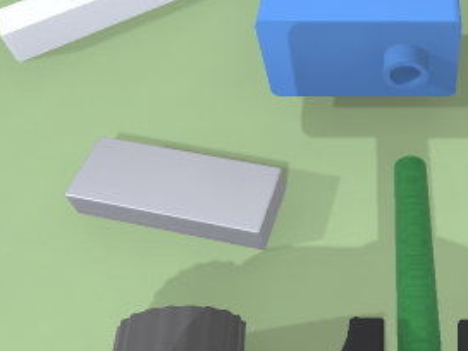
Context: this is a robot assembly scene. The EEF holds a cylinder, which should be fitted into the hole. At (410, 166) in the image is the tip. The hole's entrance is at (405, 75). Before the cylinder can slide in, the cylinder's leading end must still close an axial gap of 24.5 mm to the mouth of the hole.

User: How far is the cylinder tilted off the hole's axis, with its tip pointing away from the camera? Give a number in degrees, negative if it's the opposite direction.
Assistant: 16
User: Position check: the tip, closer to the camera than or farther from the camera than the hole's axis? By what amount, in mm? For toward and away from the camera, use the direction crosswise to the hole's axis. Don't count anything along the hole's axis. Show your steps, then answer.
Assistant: Tip at (410, 166), hole at (405, 75)
Gap along the axis ≈ 24.5 mm
Pushed straight in, it lands at (409, 85)
Its miss has a component of 9.2 px farther from the camera
Scale that way ≈ 2.29 px/mm
Offset = 9.2 / 2.29 = 4.0 mm
So: 4.0 mm farther
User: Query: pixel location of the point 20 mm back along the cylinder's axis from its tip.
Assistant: (413, 235)
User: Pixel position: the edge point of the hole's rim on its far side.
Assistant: (405, 85)
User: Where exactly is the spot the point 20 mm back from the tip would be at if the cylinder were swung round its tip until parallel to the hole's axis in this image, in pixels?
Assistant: (411, 249)
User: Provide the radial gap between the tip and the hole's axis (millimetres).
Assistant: 4.1
